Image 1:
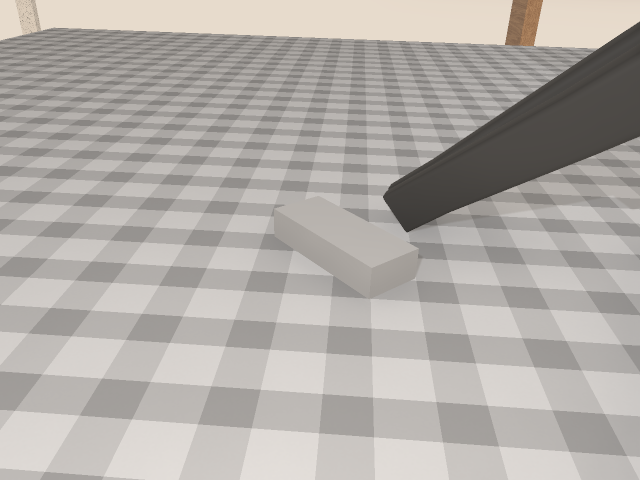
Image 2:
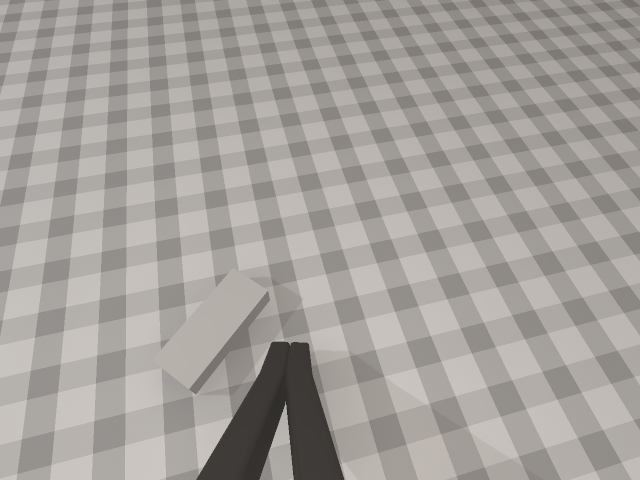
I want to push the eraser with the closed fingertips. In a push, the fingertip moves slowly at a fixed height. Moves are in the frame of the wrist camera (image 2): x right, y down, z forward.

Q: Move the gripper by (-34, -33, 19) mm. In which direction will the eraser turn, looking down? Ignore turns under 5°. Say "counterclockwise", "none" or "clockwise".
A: counterclockwise
